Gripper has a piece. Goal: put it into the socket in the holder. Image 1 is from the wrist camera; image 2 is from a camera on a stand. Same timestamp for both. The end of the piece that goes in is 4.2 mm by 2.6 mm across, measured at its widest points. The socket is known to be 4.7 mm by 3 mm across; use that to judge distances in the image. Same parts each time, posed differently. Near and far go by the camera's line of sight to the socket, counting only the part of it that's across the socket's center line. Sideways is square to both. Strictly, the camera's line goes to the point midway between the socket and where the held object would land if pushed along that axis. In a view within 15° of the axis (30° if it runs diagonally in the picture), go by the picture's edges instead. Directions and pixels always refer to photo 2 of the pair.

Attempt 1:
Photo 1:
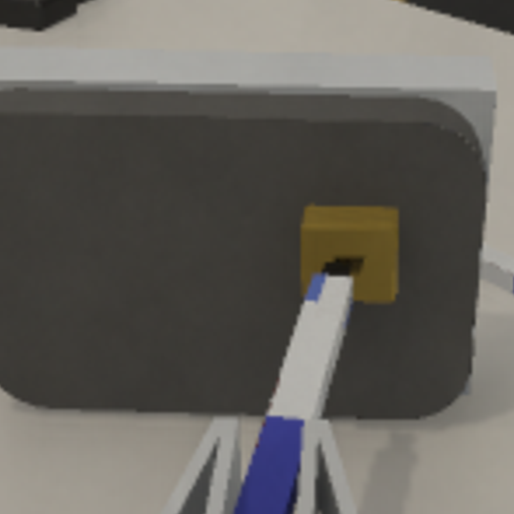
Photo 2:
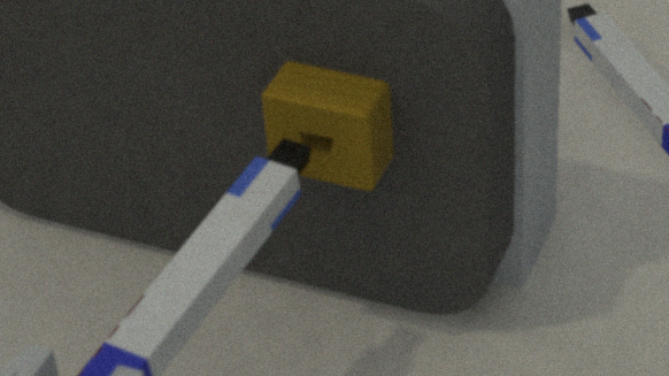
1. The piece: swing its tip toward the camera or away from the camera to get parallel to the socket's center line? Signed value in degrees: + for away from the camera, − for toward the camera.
8
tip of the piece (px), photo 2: [299, 149]
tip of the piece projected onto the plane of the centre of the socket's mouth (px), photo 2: [306, 139]
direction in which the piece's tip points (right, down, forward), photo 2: [0.43, -0.63, 0.64]

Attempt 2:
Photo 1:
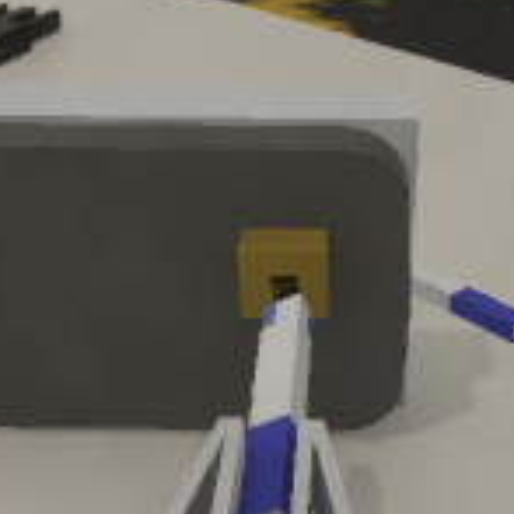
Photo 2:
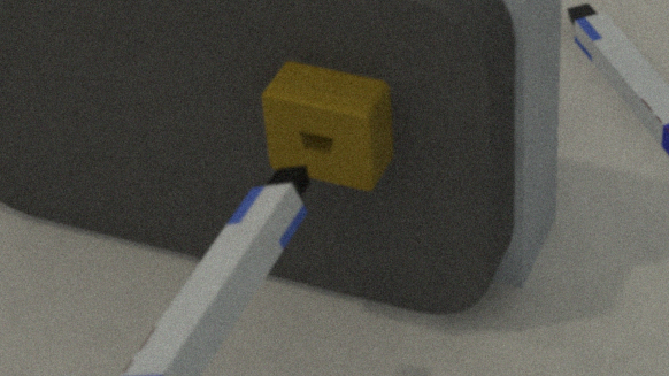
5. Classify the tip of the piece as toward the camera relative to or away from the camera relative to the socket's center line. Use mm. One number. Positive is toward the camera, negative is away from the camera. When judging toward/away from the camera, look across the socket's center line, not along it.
3.1
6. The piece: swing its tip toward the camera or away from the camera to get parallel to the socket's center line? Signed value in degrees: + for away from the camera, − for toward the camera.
0
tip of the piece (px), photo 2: [297, 173]
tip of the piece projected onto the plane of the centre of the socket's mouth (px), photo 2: [327, 129]
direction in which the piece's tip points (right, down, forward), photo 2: [0.32, -0.59, 0.74]

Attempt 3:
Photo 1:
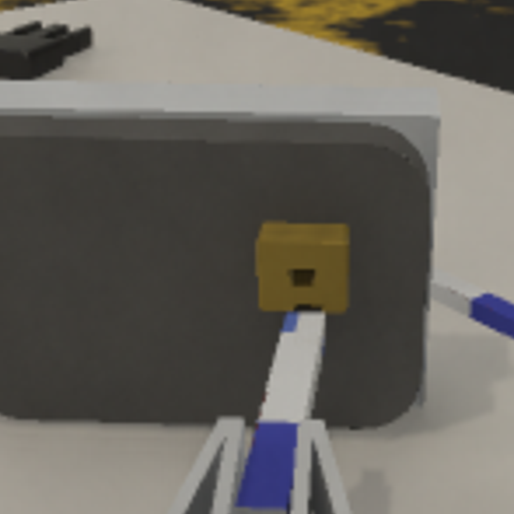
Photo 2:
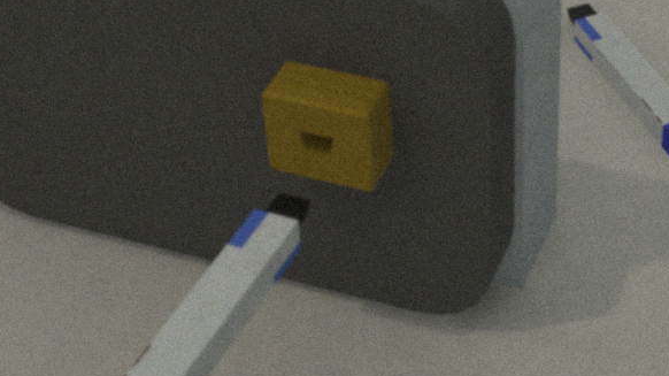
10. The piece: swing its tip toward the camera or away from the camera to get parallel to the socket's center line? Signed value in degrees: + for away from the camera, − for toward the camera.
-1
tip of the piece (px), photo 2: [296, 203]
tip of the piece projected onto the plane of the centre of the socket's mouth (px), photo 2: [330, 152]
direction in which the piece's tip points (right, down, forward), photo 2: [0.35, -0.56, 0.75]

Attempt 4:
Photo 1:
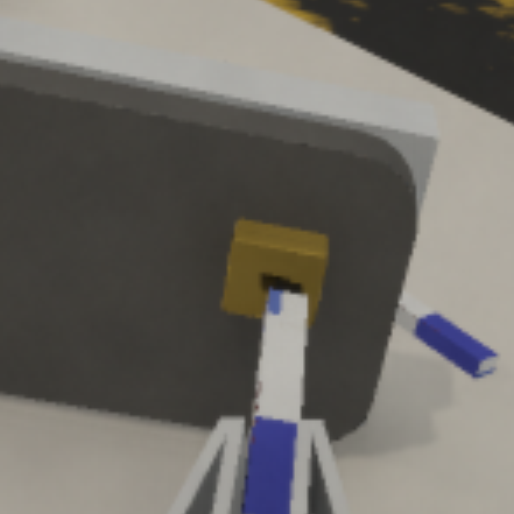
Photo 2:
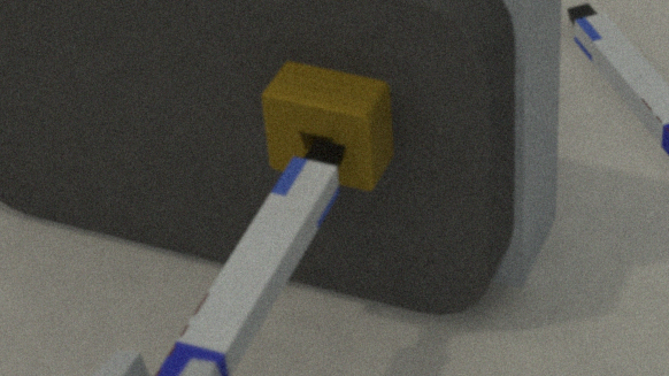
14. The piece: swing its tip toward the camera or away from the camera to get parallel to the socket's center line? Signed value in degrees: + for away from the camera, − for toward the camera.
1
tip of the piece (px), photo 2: [332, 149]
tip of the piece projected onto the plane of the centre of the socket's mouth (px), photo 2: [332, 148]
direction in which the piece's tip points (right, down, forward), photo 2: [0.31, -0.62, 0.72]
